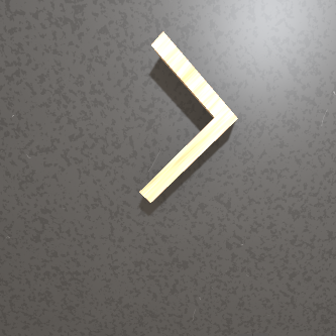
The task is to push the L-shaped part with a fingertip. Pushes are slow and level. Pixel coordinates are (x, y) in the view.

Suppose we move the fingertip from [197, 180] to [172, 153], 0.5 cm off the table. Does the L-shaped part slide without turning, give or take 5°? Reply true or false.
false
